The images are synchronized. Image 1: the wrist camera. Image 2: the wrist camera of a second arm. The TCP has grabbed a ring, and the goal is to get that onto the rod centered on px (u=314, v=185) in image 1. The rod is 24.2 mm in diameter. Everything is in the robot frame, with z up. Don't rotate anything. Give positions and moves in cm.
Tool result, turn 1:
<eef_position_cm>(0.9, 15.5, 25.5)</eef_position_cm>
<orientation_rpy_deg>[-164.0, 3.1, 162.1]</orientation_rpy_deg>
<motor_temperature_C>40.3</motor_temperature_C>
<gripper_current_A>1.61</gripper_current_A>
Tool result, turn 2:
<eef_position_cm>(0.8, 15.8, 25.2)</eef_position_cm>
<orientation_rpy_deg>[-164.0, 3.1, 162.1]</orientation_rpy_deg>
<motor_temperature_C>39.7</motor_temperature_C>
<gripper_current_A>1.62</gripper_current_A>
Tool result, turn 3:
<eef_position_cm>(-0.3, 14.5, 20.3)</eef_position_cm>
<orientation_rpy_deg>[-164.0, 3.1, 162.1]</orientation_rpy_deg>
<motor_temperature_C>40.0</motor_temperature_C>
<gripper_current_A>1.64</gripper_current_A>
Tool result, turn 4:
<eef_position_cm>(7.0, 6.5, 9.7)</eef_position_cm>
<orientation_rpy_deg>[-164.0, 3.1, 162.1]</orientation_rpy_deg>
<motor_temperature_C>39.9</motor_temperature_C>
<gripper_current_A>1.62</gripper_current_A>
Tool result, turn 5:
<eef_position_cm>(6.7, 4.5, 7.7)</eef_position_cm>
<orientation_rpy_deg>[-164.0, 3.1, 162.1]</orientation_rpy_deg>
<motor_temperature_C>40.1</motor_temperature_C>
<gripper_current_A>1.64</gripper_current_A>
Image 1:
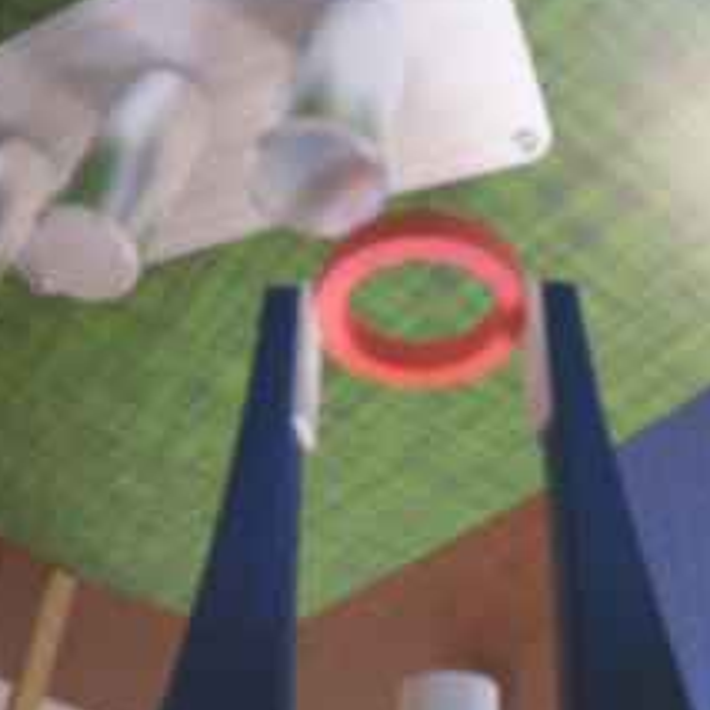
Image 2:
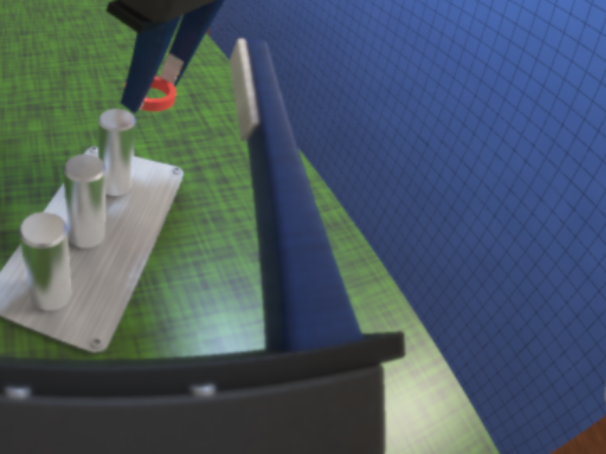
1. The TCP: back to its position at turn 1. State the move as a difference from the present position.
(-5.8, 11.0, 17.8)
